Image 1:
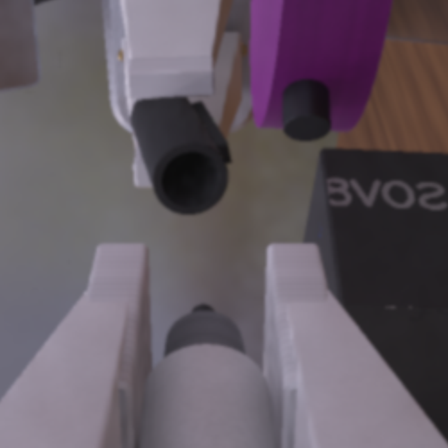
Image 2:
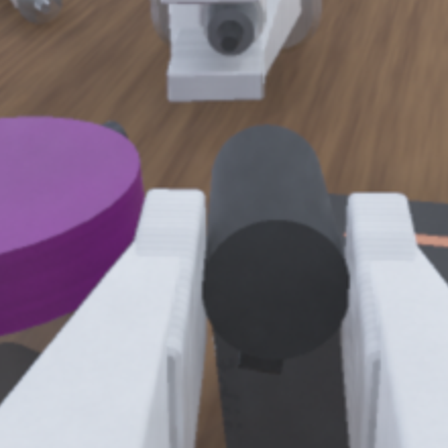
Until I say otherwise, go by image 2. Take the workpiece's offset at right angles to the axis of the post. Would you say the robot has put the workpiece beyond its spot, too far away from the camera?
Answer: No
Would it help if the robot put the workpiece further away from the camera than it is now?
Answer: Yes
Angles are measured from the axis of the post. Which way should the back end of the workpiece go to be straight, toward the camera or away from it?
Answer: Away from the camera, by 9°.
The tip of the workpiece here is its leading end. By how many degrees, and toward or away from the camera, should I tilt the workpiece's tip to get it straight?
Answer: 9 degrees, toward the camera.
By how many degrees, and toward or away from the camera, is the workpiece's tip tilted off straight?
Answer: 9 degrees, away from the camera.
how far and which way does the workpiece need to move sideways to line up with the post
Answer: 7.4 mm left
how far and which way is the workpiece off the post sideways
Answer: 7.4 mm right
